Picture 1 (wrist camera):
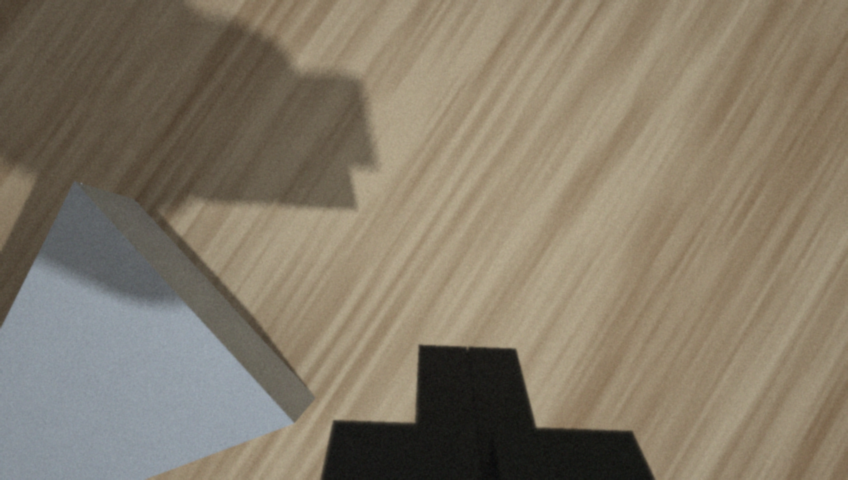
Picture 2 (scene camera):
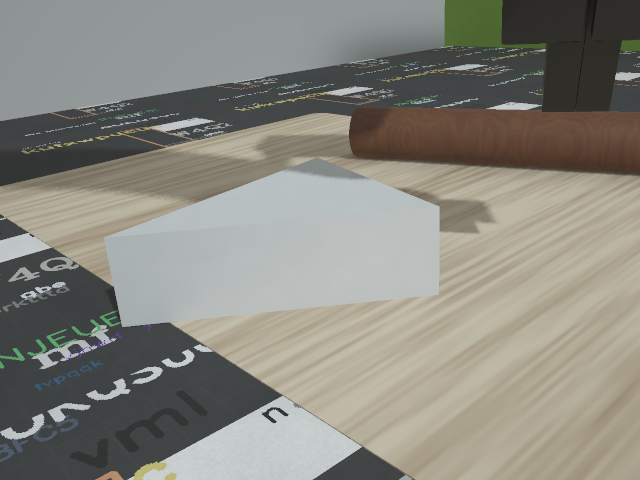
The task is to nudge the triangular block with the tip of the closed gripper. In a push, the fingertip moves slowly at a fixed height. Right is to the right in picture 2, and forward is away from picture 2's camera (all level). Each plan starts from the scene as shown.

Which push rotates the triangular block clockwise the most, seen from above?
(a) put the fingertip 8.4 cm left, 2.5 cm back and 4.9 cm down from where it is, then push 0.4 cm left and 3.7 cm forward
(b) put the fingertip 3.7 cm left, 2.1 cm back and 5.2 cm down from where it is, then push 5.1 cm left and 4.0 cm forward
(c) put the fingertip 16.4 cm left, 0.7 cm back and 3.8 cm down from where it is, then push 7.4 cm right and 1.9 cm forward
(a)

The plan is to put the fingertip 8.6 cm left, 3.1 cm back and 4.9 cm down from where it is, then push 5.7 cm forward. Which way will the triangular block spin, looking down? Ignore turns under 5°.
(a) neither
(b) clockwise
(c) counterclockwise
b

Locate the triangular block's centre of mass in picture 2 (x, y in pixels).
(295, 237)

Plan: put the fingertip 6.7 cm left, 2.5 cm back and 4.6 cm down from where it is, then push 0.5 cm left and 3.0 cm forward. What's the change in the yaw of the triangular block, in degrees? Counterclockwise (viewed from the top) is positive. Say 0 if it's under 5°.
7

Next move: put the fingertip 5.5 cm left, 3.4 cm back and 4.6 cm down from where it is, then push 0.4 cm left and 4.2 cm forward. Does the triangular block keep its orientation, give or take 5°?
No

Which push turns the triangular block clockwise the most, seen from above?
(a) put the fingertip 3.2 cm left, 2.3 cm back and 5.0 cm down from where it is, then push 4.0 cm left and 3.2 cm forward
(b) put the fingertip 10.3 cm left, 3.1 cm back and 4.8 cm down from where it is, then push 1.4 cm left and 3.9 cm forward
(b)
